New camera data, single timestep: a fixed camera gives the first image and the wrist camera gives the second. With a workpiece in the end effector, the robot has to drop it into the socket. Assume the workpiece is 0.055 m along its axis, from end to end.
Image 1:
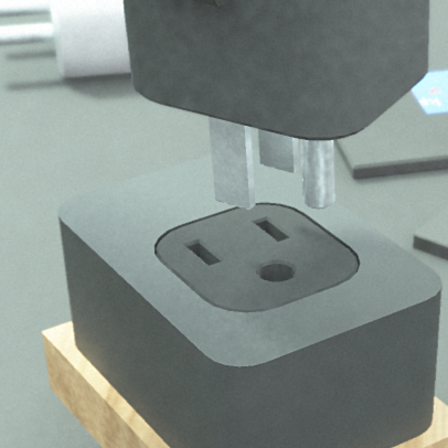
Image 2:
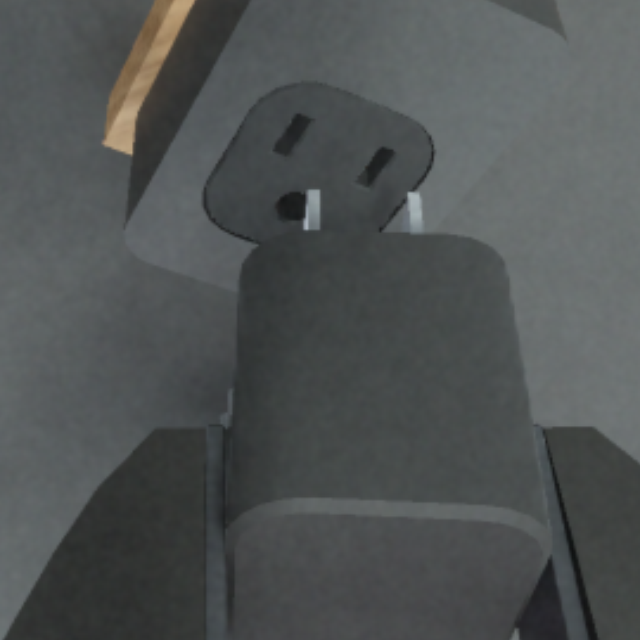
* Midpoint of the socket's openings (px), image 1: (256, 254)
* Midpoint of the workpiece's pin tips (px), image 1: (286, 193)
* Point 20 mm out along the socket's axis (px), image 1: (252, 136)
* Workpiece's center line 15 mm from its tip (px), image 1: (281, 103)
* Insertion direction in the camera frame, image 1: [0.01, 0.79, 0.62]
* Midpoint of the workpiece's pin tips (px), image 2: (357, 236)
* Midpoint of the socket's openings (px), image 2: (315, 179)
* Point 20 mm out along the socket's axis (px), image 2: (321, 286)
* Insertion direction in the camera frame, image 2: [0.04, -0.79, 0.62]
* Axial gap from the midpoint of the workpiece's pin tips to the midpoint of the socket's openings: 8.6 mm
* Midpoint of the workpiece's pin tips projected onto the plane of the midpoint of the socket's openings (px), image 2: (353, 192)
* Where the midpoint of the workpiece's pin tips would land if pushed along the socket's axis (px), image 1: (286, 242)
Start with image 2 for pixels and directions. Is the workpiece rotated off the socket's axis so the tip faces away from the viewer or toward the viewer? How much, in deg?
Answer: 1 degree away
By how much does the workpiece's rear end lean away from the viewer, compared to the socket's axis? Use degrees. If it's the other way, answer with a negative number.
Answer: -1
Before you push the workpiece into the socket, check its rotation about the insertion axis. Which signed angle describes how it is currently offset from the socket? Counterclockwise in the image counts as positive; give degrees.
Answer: +25°
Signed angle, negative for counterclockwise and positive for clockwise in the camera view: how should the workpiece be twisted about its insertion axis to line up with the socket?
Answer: 25°
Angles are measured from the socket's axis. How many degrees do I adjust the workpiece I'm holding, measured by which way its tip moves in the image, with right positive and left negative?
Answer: -2°
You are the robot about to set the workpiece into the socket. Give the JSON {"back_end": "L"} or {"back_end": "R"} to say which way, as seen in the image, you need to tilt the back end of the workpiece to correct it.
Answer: {"back_end": "R"}
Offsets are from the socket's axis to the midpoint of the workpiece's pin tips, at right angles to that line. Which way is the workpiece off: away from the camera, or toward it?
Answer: away
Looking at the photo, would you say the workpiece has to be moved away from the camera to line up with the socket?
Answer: No
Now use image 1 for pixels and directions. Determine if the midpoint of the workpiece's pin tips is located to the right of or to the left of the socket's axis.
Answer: Right
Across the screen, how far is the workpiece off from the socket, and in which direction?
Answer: 4.8 mm to the right
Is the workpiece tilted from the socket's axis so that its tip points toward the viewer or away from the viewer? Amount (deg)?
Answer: 1 degree away
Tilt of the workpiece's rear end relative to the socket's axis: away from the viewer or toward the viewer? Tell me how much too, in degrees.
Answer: 1 degree toward
